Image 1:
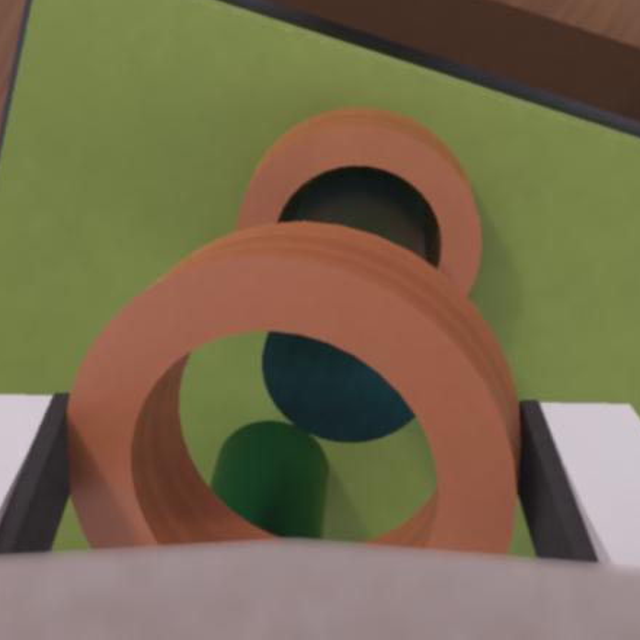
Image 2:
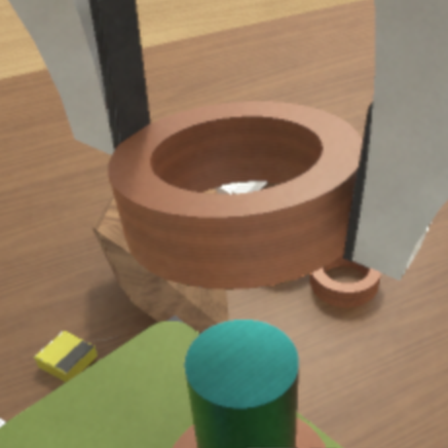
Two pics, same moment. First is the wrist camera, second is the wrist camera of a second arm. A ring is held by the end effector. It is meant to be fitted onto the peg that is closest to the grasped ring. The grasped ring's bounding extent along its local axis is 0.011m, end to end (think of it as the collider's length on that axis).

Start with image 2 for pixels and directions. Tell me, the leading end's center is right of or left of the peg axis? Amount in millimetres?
Right, 1.7 mm
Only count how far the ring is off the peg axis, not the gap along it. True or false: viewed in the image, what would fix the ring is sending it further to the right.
False
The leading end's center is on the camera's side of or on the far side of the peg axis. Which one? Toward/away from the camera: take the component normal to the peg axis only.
Far side
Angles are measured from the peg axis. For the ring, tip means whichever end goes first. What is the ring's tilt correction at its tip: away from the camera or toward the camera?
The tip needs 9.5° away from the camera.
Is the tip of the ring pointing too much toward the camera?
Yes
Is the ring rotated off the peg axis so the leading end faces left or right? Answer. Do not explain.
Right
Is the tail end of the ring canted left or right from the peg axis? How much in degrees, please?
Left, 4.6°
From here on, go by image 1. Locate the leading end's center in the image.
[311, 420]
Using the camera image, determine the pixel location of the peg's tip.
[348, 367]
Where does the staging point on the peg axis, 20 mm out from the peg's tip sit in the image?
[340, 472]
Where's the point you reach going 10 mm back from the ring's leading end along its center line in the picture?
[282, 476]
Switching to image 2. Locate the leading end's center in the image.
[246, 220]
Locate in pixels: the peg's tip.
[242, 361]
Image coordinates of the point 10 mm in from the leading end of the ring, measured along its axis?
[237, 156]
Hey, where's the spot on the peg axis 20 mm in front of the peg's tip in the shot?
[237, 272]
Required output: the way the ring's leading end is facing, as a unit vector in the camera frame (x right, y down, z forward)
[0.03, 0.75, 0.66]
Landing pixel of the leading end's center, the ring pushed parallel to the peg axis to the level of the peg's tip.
[250, 327]
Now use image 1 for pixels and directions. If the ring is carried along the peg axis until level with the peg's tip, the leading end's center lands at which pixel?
[326, 306]
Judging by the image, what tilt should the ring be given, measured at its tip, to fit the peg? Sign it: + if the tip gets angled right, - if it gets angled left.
-9.2°
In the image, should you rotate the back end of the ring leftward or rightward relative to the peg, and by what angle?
Rightward, 9.2°
